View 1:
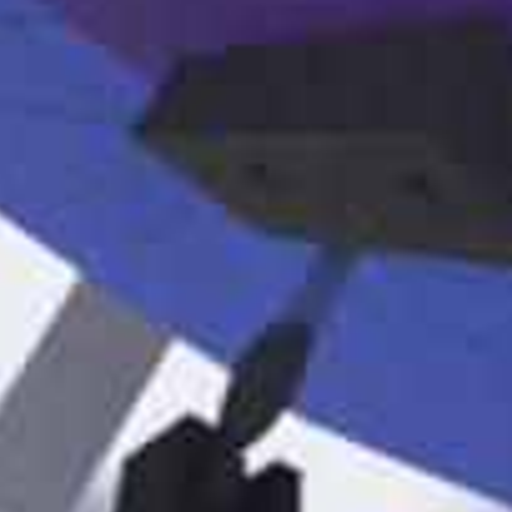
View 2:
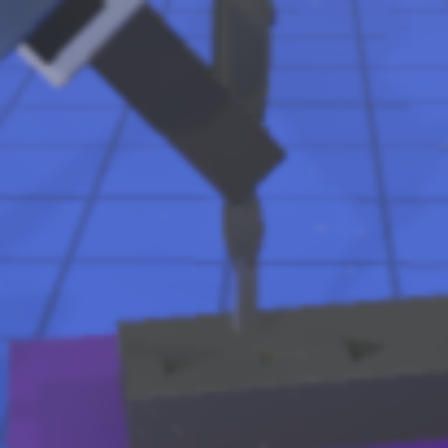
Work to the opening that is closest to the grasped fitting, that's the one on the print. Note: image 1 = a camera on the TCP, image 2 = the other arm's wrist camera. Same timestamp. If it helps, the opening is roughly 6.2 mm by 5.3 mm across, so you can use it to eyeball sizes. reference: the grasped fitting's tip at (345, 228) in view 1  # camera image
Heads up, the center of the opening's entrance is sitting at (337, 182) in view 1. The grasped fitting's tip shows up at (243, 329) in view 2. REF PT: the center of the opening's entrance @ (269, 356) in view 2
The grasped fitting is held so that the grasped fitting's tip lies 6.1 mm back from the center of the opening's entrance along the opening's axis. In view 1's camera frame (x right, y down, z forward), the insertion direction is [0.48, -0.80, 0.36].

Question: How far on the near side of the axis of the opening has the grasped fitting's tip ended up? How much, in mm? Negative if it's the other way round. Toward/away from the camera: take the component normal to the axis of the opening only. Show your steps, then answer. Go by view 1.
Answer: View 1: tip at (345, 228), opening at (337, 182)
View 2: tip at (243, 329), opening at (269, 356)
Let g be the gap along the axis, d the offset away from view 1's camera, and s the offset to the right in view 1
s ≈ 3.9 mm
In view 1 it looks 4.9 mm out along the axis: 0.96 g + 0.27 d = 4.9
In view 2 it looks -5.3 mm across the axis (right is positive): 0.77 d - 0.64 s = -5.3
Solving: g = 6.1 mm, d = -3.6 mm
So: 3.6
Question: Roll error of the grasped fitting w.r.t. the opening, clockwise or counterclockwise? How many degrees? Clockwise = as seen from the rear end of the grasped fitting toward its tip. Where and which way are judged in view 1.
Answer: Can't tell exactly from this view: probably between 32 degrees clockwise and 12 degrees counterclockwise. I'd look again from closer, or from another side.
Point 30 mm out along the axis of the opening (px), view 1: (228, 373)
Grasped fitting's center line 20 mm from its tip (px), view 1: (274, 362)
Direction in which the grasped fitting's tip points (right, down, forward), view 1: [0.46, -0.82, 0.34]
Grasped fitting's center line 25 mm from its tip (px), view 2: (242, 216)
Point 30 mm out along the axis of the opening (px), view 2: (270, 224)
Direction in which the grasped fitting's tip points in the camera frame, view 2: [0.03, 0.87, 0.50]
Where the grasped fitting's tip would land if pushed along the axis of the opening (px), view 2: (243, 354)
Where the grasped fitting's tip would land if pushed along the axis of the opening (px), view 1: (366, 189)
